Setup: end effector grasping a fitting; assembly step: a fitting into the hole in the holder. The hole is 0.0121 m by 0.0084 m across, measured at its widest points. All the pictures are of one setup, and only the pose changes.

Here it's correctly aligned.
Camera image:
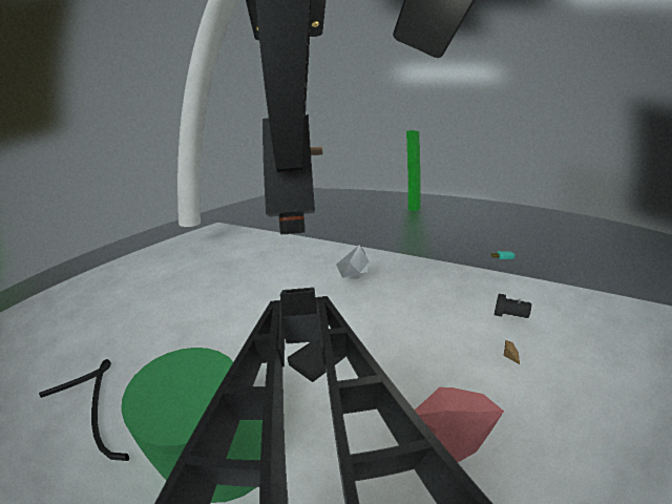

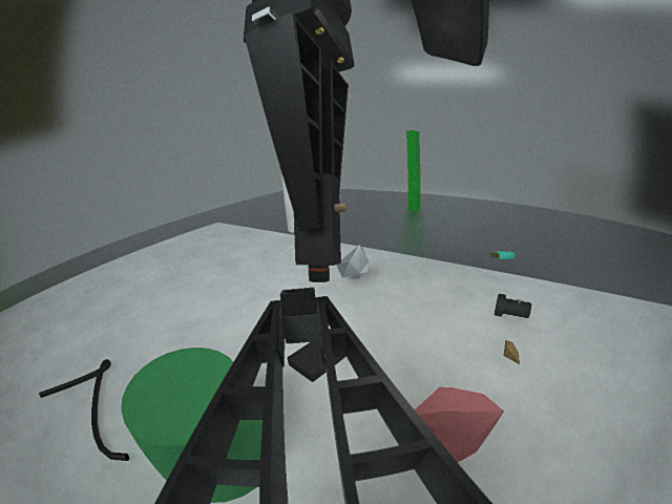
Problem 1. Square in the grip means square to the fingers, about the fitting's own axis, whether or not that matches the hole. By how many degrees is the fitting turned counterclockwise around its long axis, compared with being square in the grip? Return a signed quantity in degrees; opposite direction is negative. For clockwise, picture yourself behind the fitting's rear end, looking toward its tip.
0.0

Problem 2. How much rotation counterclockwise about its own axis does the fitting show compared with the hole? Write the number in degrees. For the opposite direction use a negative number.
-26.7

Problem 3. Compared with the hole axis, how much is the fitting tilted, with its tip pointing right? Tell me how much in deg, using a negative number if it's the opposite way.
-2.7

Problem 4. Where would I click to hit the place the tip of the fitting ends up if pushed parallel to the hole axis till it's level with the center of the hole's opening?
(319, 281)

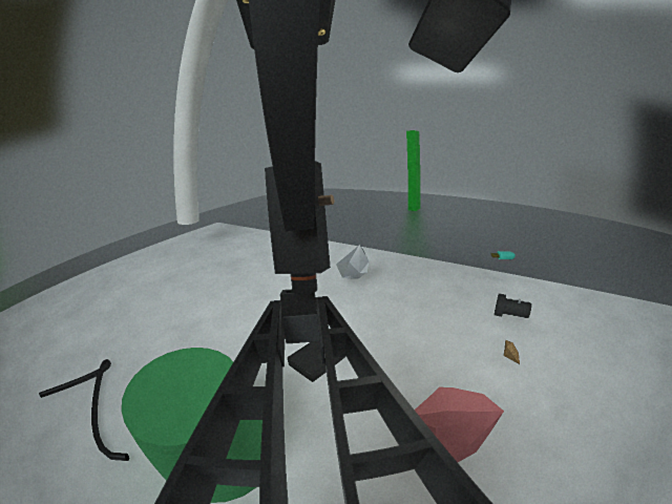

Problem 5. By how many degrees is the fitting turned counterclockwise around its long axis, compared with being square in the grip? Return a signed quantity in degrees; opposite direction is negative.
-23.9

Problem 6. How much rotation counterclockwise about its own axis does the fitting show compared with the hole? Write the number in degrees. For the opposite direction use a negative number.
-23.9

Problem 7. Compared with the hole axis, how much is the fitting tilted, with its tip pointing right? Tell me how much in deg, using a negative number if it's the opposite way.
1.0

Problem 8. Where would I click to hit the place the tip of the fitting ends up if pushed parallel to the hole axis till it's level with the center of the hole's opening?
(305, 292)

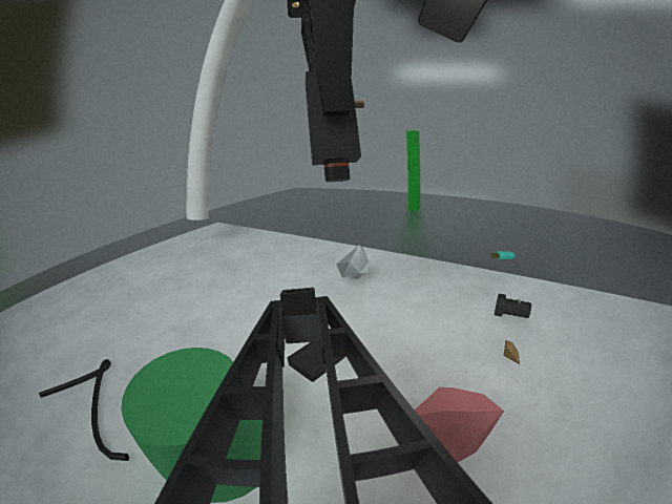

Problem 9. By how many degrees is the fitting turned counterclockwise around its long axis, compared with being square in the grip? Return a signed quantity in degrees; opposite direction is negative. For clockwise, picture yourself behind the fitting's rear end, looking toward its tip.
0.9

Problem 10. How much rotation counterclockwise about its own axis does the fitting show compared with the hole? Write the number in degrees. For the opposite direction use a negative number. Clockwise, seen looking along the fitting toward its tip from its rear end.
1.0

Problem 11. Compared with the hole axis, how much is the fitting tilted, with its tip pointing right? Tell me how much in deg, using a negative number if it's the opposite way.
1.2

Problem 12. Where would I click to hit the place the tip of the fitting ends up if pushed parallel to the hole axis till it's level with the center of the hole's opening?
(346, 286)

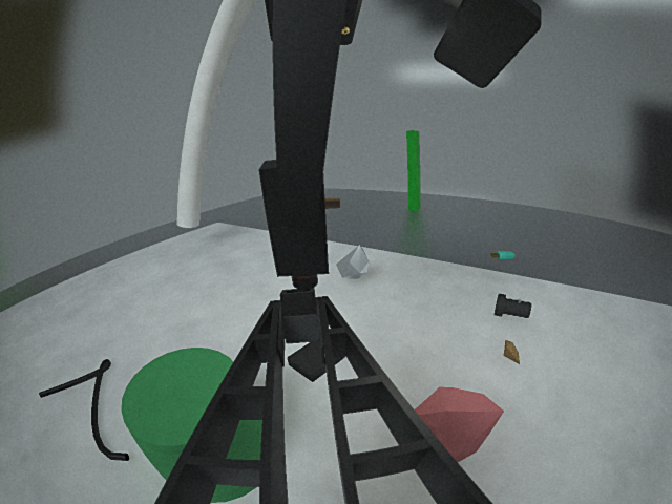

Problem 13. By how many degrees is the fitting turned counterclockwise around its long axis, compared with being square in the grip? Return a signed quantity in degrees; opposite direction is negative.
-3.9

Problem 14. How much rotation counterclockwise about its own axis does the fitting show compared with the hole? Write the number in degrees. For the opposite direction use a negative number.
-3.7

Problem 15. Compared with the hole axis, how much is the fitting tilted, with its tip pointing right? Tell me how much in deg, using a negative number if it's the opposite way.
1.9

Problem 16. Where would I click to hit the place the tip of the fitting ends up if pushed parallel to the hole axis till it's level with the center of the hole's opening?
(306, 291)

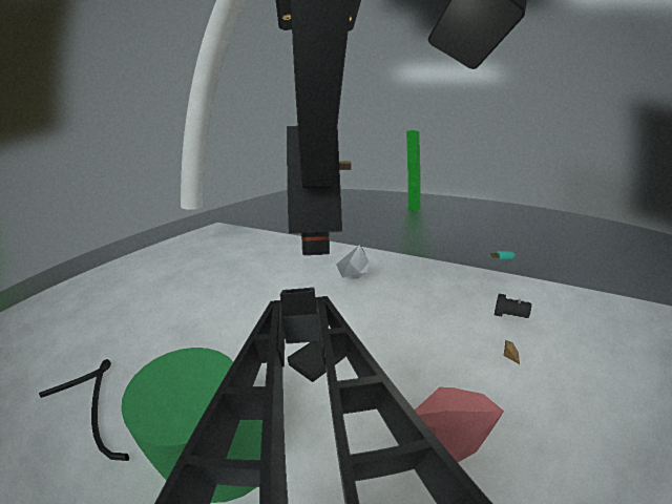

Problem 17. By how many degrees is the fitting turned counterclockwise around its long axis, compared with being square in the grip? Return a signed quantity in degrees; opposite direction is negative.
0.0

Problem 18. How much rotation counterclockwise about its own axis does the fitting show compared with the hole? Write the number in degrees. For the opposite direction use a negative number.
0.2

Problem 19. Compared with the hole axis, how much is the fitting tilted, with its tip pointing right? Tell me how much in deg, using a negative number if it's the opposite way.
-2.3

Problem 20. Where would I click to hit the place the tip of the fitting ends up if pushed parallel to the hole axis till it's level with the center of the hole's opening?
(319, 292)

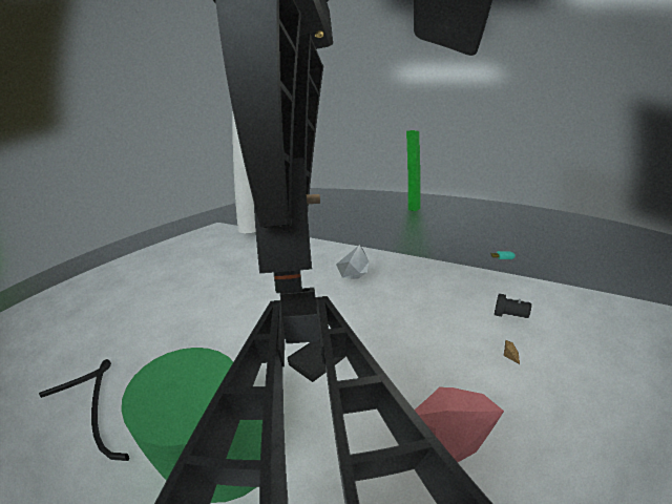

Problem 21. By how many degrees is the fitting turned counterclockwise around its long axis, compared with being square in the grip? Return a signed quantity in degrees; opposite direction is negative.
15.6

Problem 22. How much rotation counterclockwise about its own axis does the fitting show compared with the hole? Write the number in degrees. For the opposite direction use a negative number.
-0.2

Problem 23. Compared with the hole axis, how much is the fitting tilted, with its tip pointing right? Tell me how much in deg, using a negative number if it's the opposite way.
0.0

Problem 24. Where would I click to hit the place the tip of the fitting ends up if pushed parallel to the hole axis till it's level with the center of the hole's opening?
(289, 295)

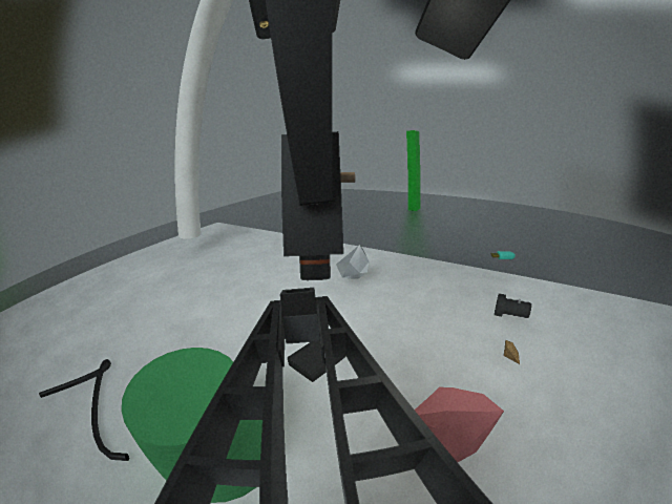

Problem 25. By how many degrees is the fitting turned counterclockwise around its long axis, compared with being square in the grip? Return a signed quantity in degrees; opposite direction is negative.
-4.6

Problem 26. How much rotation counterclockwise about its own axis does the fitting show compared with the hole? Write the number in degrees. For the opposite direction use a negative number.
-4.6

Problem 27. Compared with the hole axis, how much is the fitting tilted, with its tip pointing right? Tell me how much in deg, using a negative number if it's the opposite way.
-2.4

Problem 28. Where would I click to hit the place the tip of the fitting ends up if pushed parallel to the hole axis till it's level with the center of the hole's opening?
(317, 299)
